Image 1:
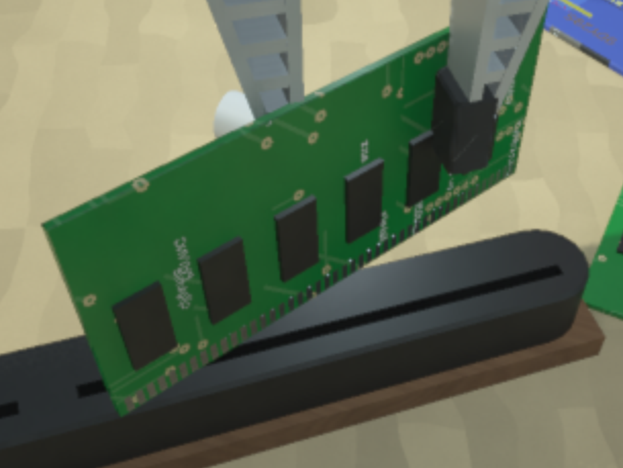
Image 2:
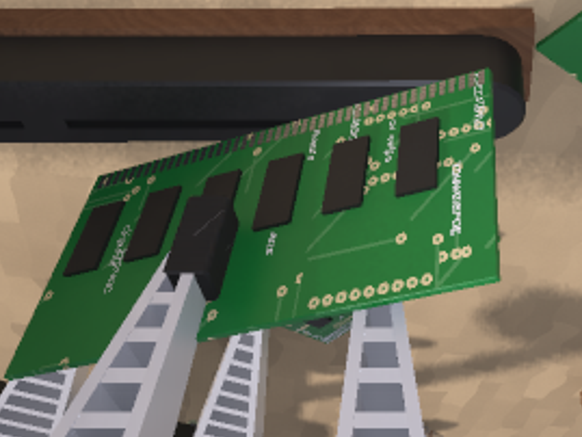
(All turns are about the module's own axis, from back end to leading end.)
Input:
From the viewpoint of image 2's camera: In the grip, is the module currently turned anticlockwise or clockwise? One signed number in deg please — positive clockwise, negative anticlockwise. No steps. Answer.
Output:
-21.5

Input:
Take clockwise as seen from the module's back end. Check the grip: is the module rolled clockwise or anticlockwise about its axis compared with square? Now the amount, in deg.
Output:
Anticlockwise, 21.5°

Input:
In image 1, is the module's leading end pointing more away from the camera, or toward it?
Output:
Away
